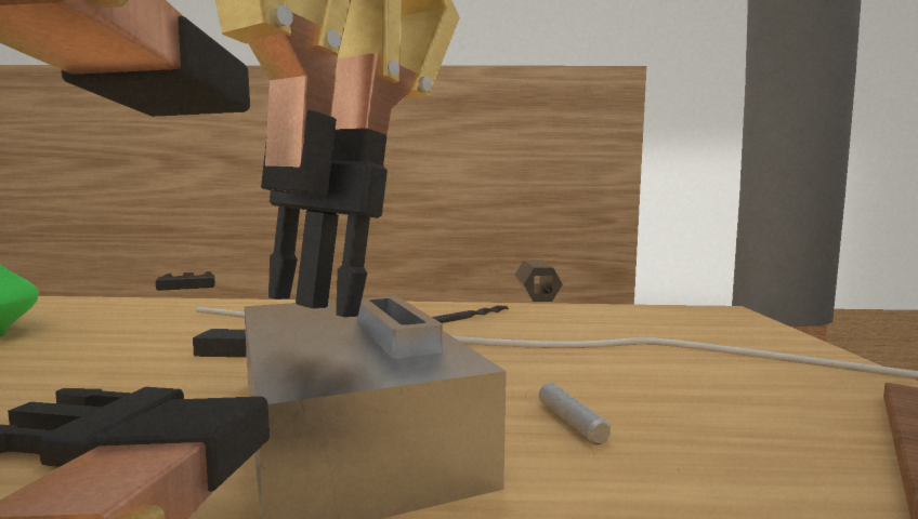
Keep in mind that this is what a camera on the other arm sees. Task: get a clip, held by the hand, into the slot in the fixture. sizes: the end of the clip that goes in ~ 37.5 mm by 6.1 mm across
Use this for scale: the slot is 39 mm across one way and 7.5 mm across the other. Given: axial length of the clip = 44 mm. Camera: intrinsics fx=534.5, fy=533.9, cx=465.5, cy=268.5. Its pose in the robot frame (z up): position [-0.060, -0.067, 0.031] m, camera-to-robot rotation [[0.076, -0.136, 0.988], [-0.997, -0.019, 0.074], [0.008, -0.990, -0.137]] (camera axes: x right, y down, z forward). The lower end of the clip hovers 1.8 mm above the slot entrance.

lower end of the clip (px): (311, 306)
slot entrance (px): (395, 310)
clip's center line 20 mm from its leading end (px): (319, 241)
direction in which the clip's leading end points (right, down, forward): [-0.13, 0.99, 0.05]
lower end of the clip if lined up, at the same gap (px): (394, 304)
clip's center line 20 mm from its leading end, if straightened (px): (309, 240)
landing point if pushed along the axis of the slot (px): (311, 312)

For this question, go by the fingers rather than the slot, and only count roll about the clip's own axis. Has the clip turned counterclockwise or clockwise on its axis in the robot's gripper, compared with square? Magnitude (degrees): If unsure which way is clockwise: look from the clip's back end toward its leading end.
5° counterclockwise

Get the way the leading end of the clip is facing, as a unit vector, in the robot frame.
[-0.09, 0.12, -0.99]

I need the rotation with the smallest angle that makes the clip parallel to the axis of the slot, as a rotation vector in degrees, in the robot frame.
[-7, -5, 0]

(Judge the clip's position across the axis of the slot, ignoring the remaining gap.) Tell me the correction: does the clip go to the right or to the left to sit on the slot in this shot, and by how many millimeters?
To the right, 25.0 millimeters

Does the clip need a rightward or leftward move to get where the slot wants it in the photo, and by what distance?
Rightward, 25.0 mm

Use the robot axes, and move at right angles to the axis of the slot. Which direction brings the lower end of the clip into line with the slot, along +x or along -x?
+x

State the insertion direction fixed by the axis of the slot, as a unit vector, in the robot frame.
[0.00, 0.00, -1.00]

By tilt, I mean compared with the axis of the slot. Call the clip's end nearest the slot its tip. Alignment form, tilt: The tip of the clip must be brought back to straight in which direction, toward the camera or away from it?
The tip must be brought back 3° away from the camera.

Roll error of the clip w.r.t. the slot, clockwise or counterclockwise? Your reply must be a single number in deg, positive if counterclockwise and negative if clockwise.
34

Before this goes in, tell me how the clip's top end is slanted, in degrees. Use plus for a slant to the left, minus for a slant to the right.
-8°

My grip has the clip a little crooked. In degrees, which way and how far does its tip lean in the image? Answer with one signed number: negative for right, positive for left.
8°
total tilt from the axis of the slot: 9°
